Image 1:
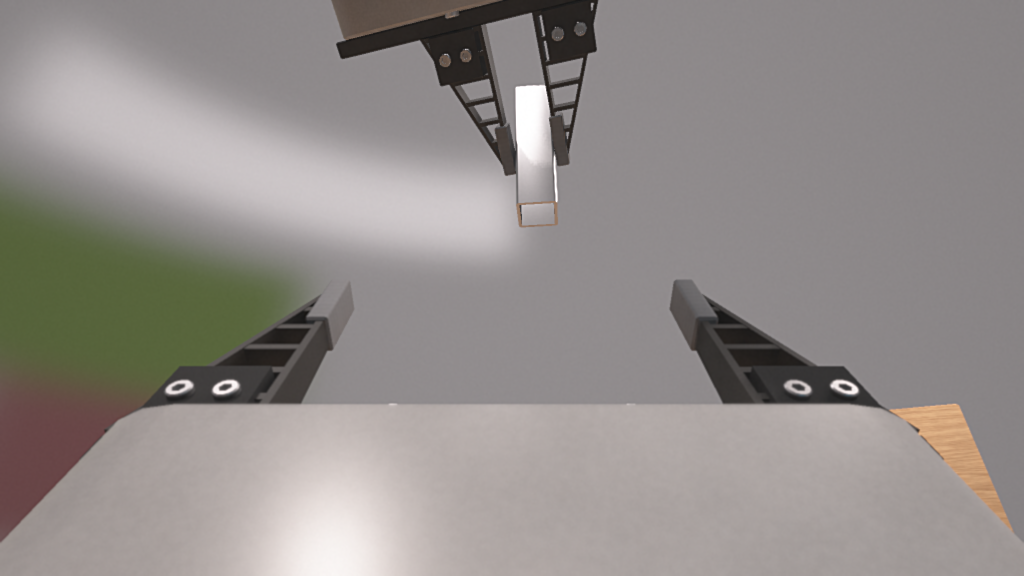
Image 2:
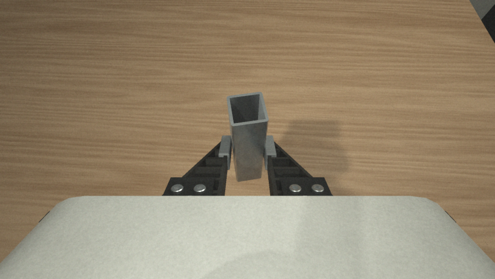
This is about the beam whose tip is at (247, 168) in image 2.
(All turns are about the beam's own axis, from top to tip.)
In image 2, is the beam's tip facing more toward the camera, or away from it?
Away

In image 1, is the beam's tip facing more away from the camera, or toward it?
Toward

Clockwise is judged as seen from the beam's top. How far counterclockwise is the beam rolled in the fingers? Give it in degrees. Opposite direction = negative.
10

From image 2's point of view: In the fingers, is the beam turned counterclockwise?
Yes

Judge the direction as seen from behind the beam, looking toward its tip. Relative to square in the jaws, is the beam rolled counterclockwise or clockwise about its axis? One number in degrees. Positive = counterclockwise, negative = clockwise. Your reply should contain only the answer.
10
